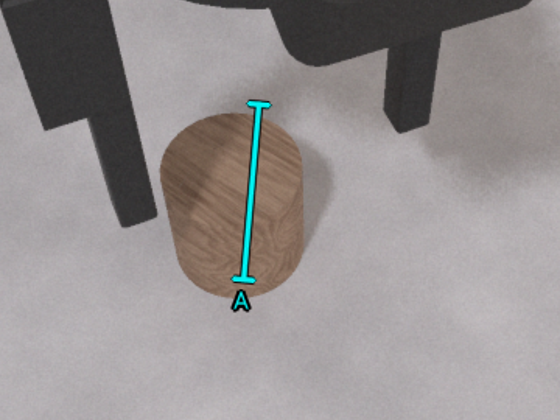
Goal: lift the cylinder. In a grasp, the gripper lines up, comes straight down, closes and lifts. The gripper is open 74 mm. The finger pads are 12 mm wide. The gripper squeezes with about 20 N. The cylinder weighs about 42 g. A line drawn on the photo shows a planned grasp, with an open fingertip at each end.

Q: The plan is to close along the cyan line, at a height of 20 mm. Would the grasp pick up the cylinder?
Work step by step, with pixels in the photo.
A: Open fingertips: (243, 279) and (258, 104)
Way in: clear.
The fingers overlap it by 24 mm from their tips.
Width at the pads: 44 mm
Once gripped, the pads press on it head-on.
Weight: about 42 g
Center of mass: (235, 207), 5 mm horizontally from the middle of where it's gripped
The pads can hold that.
Answer: Yes.
